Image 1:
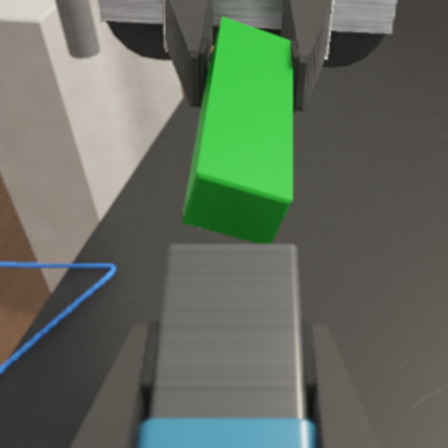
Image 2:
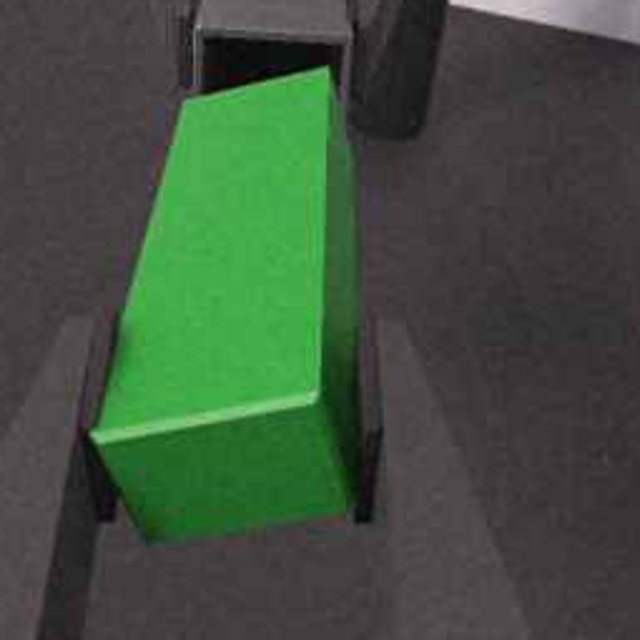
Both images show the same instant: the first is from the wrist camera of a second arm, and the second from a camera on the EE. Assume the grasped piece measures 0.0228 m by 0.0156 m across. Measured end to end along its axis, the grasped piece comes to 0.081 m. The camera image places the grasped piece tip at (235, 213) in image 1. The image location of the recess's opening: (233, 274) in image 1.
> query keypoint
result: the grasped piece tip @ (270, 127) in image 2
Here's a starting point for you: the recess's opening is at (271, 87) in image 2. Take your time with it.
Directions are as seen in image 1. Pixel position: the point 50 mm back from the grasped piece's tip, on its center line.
(245, 102)

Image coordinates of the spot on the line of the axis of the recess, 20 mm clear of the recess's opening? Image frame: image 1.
(235, 210)

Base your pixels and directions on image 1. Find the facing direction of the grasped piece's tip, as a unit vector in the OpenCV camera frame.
[-0.04, 0.77, -0.63]

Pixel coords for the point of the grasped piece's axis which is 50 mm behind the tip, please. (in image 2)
(248, 305)

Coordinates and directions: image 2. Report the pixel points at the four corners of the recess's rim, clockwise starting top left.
(202, 35), (344, 44), (336, 137), (201, 129)

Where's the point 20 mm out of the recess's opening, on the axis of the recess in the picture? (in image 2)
(270, 130)

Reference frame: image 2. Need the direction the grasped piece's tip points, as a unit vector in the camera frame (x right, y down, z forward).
[0.02, -0.59, 0.81]

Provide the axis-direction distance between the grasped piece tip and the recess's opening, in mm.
19.0 mm

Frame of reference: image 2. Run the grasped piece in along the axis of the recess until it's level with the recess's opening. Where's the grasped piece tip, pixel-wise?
(271, 87)

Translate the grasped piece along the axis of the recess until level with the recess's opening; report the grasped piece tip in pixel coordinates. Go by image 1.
(233, 274)

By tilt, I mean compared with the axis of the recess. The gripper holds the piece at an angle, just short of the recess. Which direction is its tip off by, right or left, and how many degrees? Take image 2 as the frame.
Right, 2 degrees

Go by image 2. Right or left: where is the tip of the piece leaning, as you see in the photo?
right

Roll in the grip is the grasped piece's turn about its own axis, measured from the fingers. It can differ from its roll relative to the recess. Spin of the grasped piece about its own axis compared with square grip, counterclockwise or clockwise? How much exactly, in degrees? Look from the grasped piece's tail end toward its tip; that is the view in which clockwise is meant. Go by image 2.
Counterclockwise, 16°

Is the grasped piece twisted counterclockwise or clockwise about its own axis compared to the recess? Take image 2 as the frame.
Counterclockwise

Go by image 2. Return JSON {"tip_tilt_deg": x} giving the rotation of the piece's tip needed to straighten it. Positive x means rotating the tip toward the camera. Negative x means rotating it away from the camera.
{"tip_tilt_deg": -4}
